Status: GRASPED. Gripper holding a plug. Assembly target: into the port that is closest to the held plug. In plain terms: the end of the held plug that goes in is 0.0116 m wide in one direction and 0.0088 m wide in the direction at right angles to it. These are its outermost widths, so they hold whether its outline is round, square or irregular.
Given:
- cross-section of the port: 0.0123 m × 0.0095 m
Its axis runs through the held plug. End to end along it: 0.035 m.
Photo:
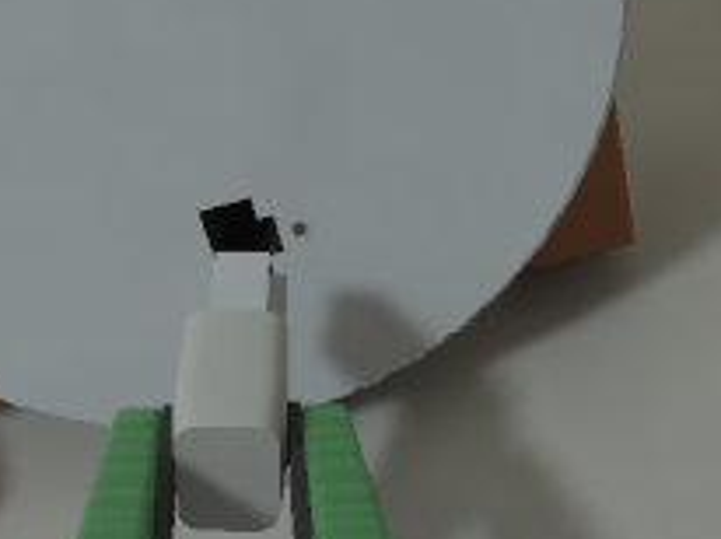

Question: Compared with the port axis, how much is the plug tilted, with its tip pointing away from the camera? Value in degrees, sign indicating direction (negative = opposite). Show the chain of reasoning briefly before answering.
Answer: If it were straight, the plug would be seen about 29° from end-on
It's seen about 34° from end-on
Its tail end leans 34 - 29 = 5° farther from the camera, so its tip points closer to the camera
Answer: -5
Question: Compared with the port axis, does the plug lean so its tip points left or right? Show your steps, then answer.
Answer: Tip at x=243, y=290
30 mm back along its center line: x=230, y=449
If it were straight, that would be at x=243, y=428
The difference has a component of 13.4 px left
At about 9.53 px/mm, that's 13.4 / 9.53 = 1.4 mm
Its tail end leans asin(1.4 / 30) = 3° that way, so its tip points right
Answer: right
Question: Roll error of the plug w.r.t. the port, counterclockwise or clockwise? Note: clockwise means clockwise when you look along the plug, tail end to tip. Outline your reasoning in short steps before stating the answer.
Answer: Across its tip, its midline runs from x=208, y=289 to x=278, y=290
Matched to the port, that would run from x=209, y=297 to x=277, y=282
So it's rolled about 15° clockwise
Answer: clockwise
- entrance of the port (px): x=237, y=244
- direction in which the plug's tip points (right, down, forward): [0.04, -0.59, 0.80]
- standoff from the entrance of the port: 14.4 mm
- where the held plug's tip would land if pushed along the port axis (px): x=242, y=238
